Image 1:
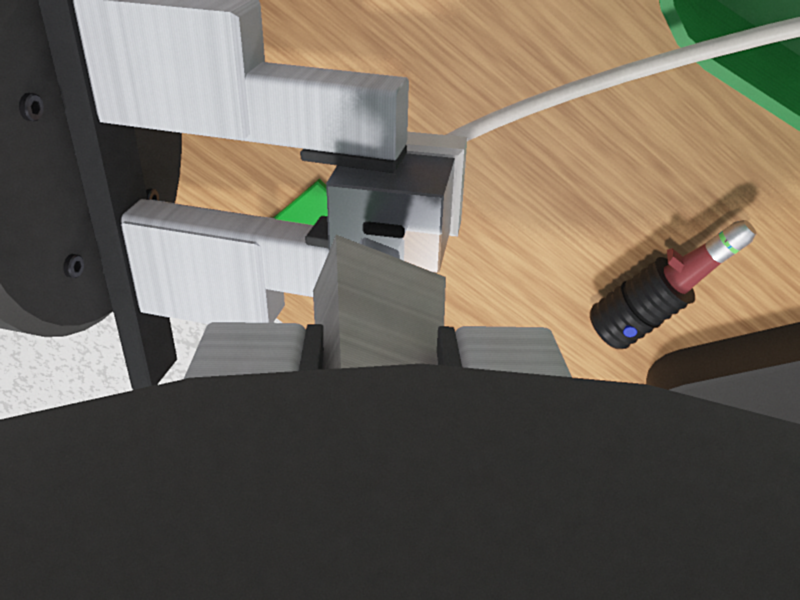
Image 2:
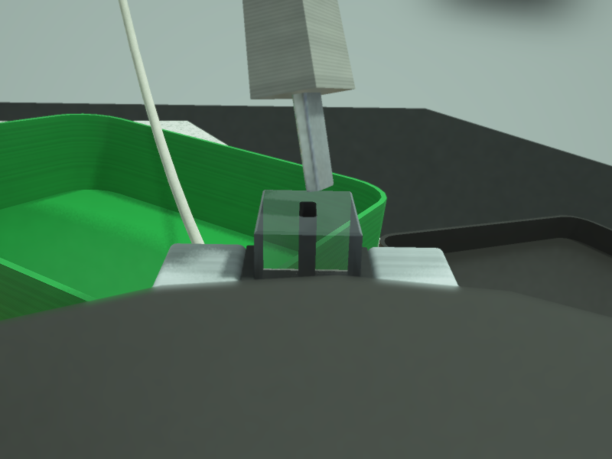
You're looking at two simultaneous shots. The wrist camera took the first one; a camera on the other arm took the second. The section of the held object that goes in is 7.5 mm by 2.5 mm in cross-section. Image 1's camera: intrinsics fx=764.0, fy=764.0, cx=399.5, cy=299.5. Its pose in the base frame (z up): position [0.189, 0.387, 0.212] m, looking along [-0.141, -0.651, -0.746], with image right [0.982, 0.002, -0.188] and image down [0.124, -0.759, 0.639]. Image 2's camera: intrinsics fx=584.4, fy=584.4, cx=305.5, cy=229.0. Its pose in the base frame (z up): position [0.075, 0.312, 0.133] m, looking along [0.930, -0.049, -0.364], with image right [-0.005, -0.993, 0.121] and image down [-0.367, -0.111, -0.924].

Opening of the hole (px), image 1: [383, 229]
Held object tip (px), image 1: [378, 249]
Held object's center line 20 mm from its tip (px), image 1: [379, 296]
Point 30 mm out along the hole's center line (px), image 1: [343, 327]
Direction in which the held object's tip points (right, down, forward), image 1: [-0.03, -0.43, 0.90]
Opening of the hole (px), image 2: [307, 209]
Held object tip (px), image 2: [320, 188]
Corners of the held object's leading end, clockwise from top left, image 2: [305, 192], [321, 185], [334, 184], [319, 191]
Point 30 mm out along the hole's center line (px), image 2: [312, 14]
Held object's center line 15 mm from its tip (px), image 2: [306, 94]
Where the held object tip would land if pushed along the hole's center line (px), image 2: [319, 209]
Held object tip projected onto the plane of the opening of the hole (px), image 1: [383, 239]
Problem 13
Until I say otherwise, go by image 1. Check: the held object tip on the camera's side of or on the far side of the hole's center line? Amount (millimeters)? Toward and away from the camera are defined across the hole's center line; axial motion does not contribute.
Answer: Far side, 1.9 mm
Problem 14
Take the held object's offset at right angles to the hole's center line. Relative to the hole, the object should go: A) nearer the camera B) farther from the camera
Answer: A
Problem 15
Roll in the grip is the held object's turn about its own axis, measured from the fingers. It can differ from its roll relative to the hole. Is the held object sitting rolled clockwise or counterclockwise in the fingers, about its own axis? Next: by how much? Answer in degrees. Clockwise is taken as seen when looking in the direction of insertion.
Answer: Clockwise, 21 deg
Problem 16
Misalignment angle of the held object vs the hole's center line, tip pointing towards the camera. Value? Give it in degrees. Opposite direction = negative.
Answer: -13
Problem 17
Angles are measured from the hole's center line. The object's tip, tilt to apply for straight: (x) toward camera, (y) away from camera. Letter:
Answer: x
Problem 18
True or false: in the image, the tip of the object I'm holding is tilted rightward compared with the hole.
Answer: False
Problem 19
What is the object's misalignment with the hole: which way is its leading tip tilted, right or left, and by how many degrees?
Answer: Left, 8 degrees
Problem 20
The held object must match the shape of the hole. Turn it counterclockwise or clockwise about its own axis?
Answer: Counterclockwise
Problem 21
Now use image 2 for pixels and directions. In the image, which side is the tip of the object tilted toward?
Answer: Right
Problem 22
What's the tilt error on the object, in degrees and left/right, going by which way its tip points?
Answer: 10° right
